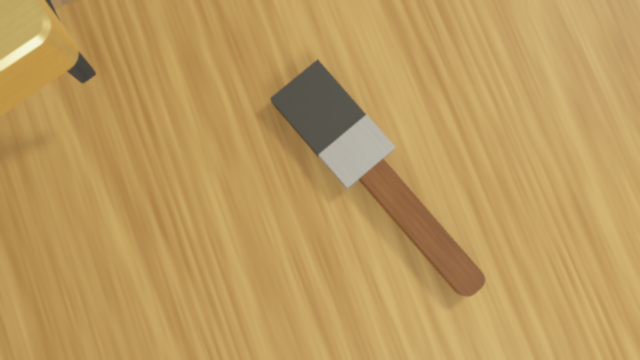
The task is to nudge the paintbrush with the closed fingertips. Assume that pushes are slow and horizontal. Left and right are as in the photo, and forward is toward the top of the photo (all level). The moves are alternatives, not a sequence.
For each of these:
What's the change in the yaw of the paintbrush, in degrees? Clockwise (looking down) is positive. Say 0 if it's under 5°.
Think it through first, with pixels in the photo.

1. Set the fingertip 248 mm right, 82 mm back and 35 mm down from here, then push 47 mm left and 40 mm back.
Center of mass: (369, 168)
Path: (528, 231) to (449, 300)
Looking along the push, its line passes 89 mm left of the center of mass.
Pushing on the left turns it clockwise.
Answer: 15

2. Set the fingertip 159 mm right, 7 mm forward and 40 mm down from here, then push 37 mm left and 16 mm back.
Center of mass: (369, 168)
Path: (373, 84) to (312, 111)
Looking along the push, its line passes 46 mm right of the center of mass.
Pushing on the right turns it counterclockwise.
Answer: -17
